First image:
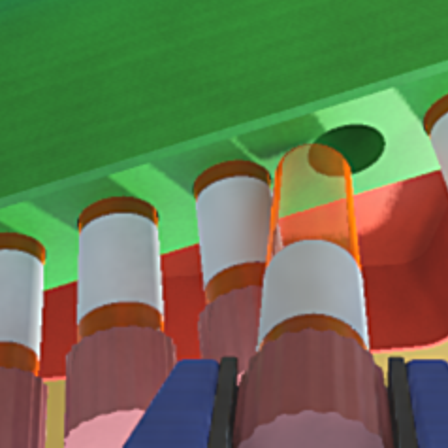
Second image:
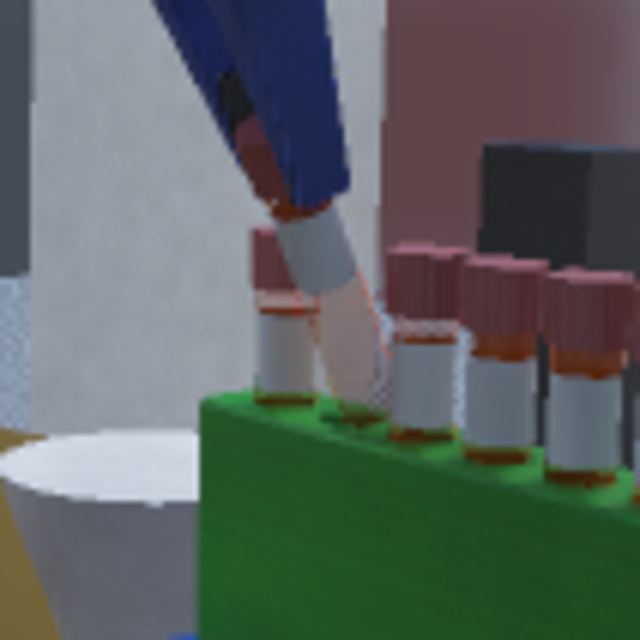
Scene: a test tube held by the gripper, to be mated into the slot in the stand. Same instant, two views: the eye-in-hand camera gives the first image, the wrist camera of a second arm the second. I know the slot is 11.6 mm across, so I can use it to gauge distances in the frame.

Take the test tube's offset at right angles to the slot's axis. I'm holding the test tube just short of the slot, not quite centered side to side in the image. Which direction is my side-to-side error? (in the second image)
Rightward.

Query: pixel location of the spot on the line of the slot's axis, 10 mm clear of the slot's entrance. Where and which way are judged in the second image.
(352, 361)

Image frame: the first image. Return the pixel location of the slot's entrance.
(346, 151)

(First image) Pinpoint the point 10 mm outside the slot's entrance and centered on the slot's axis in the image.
(362, 207)

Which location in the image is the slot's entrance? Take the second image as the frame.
(350, 418)

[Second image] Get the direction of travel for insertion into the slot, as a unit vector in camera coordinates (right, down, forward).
[-0.03, 0.98, 0.19]

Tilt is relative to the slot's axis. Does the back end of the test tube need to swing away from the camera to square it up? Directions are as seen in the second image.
Yes

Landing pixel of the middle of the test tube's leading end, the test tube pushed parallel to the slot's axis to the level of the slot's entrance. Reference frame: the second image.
(373, 424)

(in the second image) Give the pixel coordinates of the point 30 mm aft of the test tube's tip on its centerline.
(322, 260)

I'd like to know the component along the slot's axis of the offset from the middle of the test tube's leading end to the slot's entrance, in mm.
2.5 mm

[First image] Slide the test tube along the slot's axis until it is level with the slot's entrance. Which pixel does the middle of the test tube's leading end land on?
(309, 163)

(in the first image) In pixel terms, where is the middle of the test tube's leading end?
(312, 176)

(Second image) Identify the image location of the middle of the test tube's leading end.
(373, 410)

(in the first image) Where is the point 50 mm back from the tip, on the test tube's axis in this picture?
(312, 434)

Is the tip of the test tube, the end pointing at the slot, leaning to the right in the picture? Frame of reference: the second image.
Yes

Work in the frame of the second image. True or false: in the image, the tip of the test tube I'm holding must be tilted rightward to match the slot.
False

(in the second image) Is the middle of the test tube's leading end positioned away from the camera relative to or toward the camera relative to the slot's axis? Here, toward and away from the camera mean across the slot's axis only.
toward

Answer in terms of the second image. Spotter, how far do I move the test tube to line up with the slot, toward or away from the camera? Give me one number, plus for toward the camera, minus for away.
-4.1 mm
